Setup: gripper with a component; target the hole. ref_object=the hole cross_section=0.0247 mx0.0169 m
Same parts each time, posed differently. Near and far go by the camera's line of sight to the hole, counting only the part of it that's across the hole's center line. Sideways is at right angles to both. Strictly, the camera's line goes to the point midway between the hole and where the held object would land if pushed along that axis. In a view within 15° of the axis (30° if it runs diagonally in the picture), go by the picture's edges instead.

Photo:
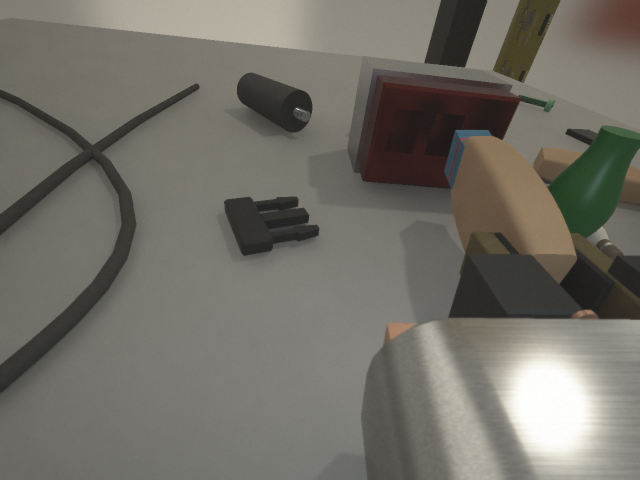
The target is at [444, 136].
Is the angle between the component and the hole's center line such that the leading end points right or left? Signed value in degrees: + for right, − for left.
+6.0
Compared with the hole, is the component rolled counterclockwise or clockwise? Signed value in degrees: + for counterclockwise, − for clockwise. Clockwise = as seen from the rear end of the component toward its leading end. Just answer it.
+7.7
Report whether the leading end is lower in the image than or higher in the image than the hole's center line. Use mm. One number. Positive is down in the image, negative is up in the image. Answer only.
-1.3
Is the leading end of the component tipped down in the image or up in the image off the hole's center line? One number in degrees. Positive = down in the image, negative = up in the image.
-6.0

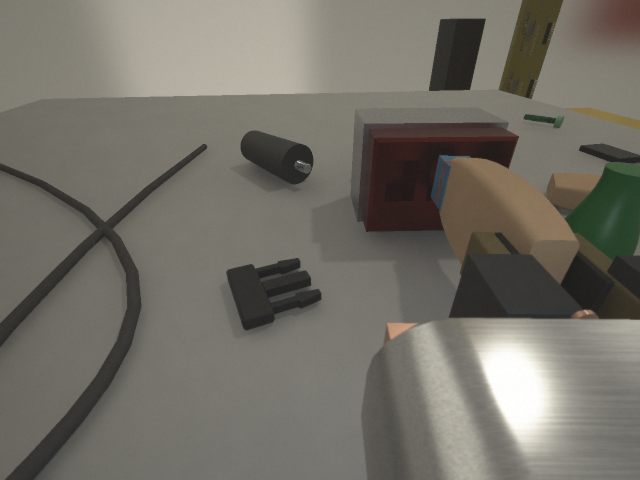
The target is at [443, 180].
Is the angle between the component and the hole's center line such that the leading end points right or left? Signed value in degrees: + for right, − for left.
+1.1
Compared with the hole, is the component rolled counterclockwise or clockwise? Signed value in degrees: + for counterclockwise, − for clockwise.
-0.8
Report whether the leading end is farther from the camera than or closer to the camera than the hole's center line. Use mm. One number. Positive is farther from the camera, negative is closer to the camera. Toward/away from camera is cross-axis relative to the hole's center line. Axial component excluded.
-3.5
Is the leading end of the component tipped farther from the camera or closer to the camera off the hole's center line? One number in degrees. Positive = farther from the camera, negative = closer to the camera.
+1.9

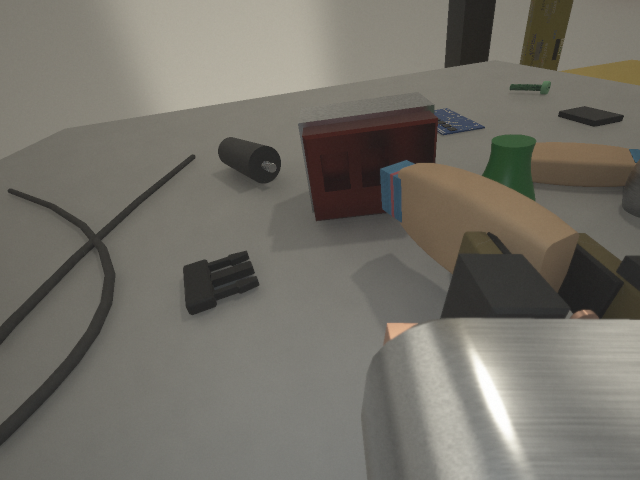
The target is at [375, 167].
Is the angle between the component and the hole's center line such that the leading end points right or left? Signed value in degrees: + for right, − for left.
-22.2
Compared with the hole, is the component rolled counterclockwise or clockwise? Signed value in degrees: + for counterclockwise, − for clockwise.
+1.4

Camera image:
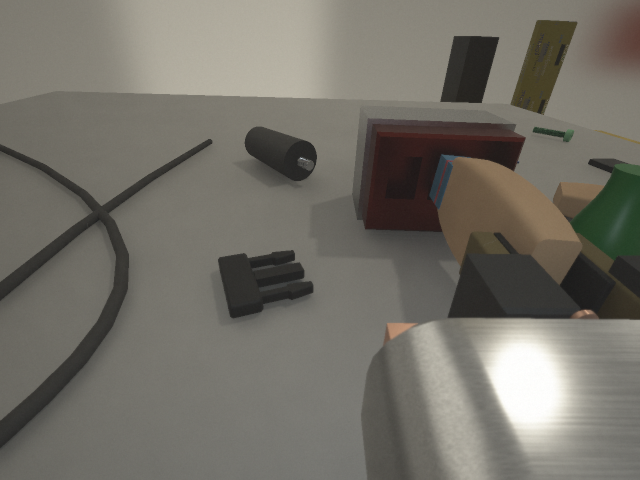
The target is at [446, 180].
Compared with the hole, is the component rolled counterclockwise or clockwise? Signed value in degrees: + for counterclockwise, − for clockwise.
-3.2
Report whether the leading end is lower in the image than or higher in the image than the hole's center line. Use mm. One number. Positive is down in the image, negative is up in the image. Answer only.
-2.8
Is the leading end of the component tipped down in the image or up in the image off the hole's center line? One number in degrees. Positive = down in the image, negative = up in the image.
-1.0

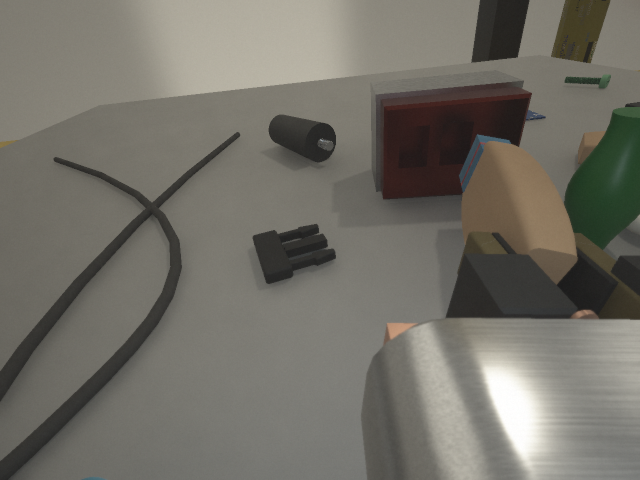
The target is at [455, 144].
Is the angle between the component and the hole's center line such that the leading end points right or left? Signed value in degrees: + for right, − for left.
+8.1
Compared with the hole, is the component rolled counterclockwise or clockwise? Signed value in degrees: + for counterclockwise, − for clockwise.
-12.5
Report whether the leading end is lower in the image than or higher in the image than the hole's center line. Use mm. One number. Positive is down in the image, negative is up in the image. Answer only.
-0.7
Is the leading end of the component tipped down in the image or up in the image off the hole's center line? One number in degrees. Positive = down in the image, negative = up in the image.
-6.3

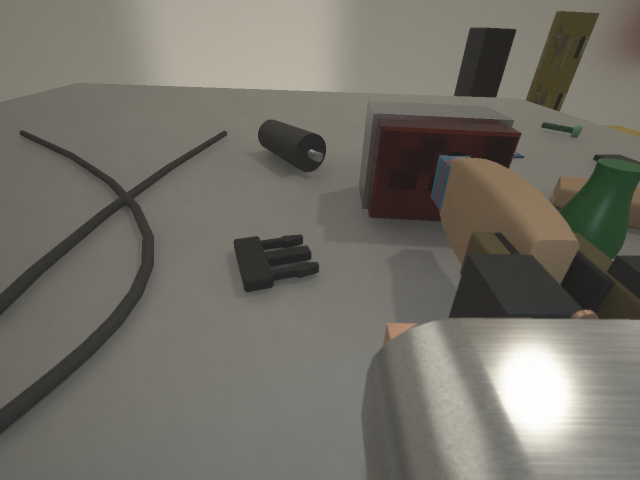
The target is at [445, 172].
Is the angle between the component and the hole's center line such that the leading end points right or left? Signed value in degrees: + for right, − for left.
-2.1
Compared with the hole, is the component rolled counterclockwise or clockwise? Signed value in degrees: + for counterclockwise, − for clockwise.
+1.5
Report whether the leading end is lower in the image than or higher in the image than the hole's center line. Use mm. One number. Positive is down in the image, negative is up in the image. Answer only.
-3.8
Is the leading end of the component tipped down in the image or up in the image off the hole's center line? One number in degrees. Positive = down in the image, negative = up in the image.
+0.2

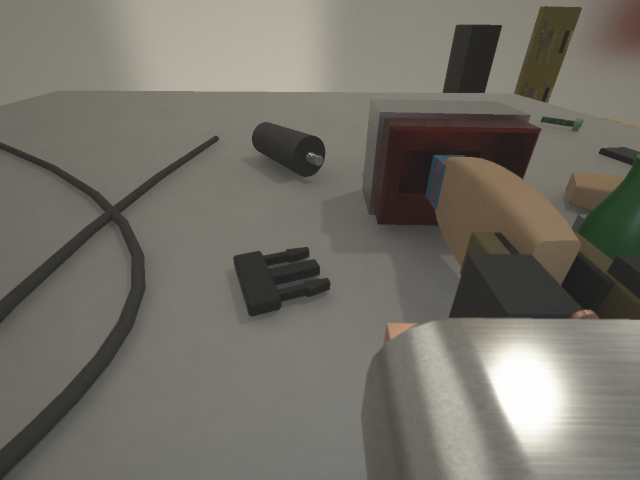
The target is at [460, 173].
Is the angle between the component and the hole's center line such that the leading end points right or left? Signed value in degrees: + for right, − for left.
-2.5
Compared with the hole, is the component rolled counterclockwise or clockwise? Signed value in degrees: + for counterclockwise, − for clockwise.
+0.3
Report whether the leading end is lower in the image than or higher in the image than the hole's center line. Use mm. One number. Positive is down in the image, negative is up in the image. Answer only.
+0.5
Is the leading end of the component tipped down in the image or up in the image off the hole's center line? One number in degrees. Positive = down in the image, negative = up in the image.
-0.5

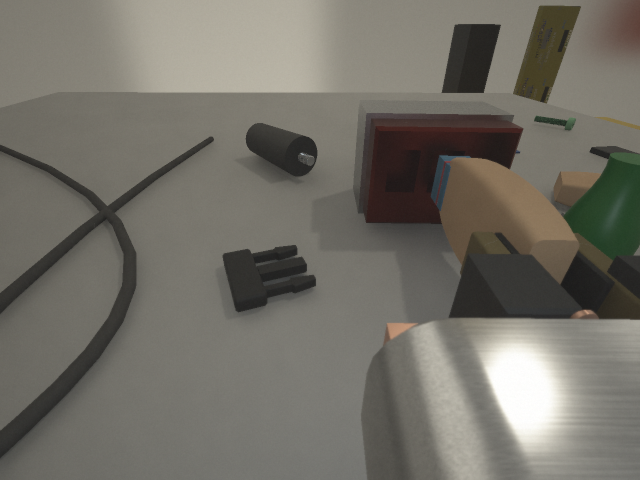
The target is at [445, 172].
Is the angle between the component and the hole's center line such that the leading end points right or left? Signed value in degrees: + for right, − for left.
0.0
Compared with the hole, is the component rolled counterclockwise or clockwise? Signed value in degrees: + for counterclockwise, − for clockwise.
0.0
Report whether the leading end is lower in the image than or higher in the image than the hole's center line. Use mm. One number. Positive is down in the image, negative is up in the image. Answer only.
0.0
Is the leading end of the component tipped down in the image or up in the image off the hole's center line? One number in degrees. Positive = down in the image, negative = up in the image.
0.0
